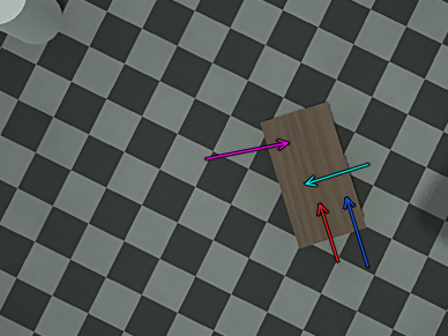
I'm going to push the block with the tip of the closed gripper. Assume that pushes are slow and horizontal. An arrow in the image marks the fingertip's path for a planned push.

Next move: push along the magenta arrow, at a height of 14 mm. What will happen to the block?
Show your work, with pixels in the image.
The push goes from [206, 158] to [287, 142].
In the image, it goes mostly right.
The center of mass is at [311, 174].
The push's line passes above the center of mass.
Pushing right, above the center of mass, turns it clockwise.
Answer: It slides, and turns clockwise by about 25° (seen from above).
